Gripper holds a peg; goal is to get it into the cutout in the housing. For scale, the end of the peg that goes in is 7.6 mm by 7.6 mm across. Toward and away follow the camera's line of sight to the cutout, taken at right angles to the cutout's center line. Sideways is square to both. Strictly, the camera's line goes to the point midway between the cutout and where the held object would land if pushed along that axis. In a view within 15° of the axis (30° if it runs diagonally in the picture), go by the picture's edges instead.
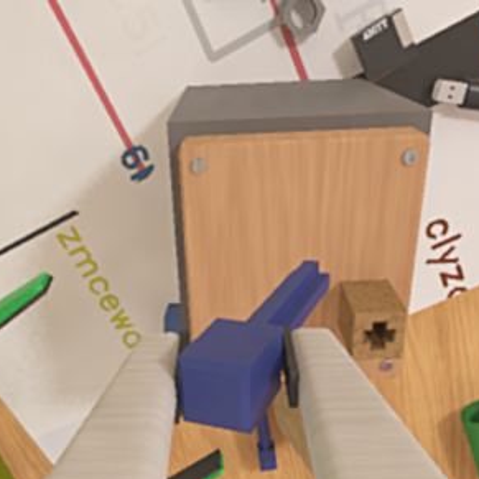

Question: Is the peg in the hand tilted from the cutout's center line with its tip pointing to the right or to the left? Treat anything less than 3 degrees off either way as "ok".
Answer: Right
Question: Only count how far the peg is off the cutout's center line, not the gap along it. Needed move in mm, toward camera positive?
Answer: -39 mm
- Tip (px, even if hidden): (311, 277)
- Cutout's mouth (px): (378, 336)
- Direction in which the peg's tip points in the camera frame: [0.39, -0.48, 0.78]
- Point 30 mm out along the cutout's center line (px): (405, 390)
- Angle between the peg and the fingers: 22 degrees
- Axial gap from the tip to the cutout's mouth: 38 mm
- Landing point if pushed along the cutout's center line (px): (294, 225)
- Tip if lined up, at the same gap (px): (413, 408)
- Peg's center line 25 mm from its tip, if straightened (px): (329, 329)
